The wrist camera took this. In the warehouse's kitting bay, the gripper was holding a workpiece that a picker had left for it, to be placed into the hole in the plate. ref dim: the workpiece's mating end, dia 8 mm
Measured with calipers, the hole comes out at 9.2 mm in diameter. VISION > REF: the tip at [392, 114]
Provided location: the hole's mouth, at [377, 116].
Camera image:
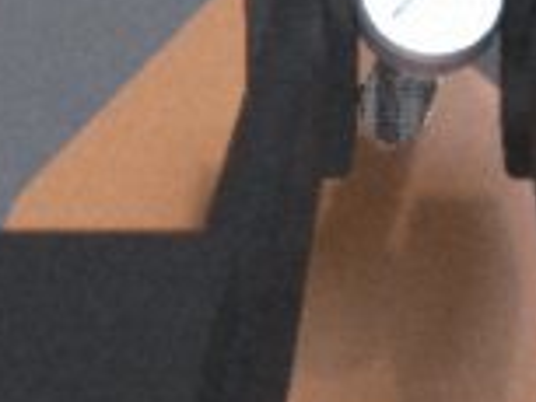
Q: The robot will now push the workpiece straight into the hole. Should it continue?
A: Not yet. Swing the workpiece's rear end 6° left, pivoting on its tip. Shift the workpiece 1.9 mm left. Then push it straight in.
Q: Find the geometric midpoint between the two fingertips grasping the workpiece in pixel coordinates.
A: [429, 24]
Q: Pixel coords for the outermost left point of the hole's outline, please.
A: [339, 119]
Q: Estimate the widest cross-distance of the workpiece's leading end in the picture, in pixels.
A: 63 px
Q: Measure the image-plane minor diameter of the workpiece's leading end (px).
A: 60 px
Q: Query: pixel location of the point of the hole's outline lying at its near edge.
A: [380, 152]
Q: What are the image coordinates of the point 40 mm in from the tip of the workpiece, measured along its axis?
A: [425, 7]
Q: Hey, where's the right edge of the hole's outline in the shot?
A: [414, 113]
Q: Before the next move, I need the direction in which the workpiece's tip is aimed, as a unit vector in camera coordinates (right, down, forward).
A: [-0.11, 0.34, 0.93]
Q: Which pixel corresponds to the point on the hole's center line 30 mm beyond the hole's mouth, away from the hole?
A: [370, 39]
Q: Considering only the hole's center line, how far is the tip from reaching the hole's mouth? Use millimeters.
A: 1.8 mm
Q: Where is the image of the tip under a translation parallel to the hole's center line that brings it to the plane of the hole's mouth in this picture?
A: [392, 118]
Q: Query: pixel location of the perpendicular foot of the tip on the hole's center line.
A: [376, 112]
